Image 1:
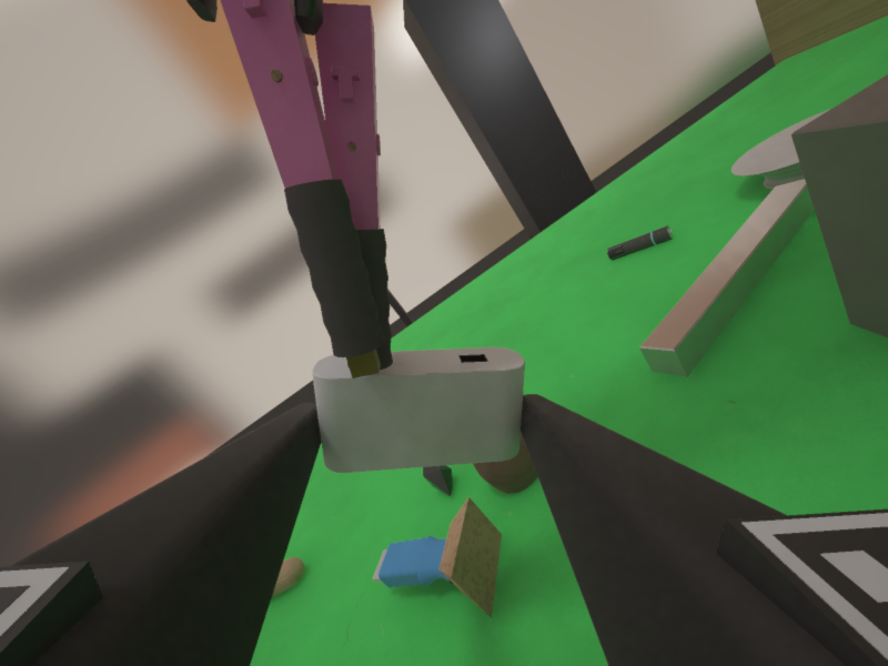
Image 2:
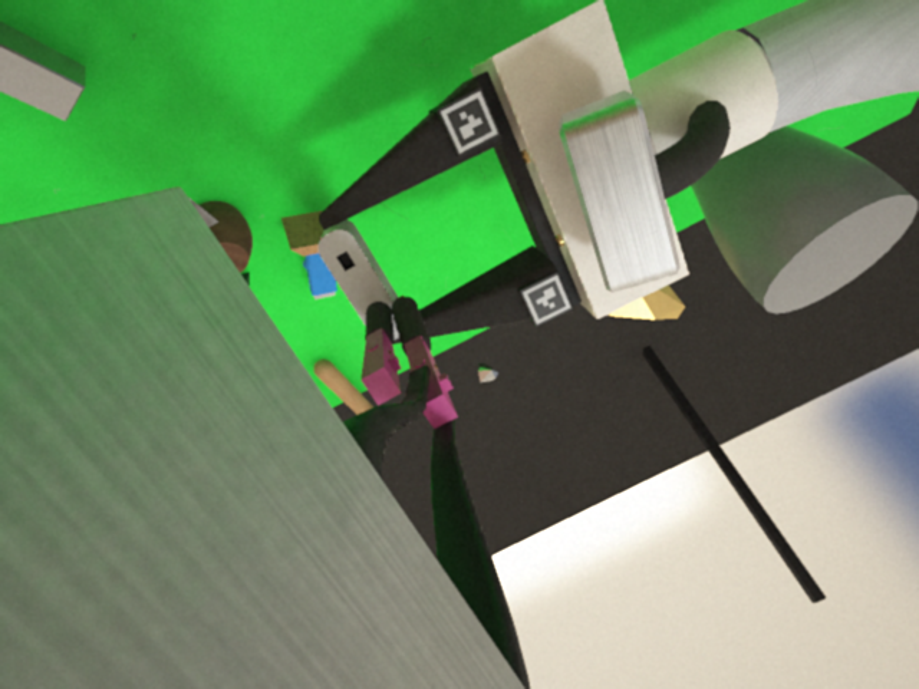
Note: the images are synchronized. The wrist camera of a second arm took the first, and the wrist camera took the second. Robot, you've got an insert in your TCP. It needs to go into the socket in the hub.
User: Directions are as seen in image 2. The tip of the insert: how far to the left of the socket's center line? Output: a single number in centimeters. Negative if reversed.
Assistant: -2.12
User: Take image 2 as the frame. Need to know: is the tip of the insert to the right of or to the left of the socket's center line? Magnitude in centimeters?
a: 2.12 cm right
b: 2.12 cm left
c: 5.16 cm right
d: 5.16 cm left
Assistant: a
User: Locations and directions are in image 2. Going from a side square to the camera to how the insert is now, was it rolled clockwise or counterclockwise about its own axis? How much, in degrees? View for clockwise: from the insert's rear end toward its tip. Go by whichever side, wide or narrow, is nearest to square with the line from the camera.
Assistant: 12° counterclockwise
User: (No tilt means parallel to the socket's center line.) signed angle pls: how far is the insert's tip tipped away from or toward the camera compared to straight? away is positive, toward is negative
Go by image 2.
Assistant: -9°
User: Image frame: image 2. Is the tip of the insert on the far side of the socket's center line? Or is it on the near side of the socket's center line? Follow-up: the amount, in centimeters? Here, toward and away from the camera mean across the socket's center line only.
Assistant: 1.51 cm to the far side
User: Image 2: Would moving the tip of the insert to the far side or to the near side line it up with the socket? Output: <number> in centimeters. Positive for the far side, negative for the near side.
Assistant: -1.51
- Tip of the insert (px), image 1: (366, 372)
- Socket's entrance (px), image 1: (473, 358)
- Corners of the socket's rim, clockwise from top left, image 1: (459, 355), (484, 354), (488, 361), (461, 362)
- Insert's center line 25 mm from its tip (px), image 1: (331, 247)
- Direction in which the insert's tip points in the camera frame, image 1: [0.18, 0.93, 0.33]
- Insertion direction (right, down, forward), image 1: [0.01, 0.95, 0.31]
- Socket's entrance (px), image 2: (345, 261)
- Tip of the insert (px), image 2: (402, 301)
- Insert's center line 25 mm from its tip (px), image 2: (412, 333)
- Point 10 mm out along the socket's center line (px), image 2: (344, 267)
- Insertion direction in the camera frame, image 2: [-0.14, -0.37, 0.92]
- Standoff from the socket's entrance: 0.25 cm
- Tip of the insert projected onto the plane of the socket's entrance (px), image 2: (402, 300)
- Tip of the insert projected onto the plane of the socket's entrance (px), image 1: (367, 383)
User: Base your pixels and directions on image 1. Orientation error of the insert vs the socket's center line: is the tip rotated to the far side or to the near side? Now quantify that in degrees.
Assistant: 1° to the far side
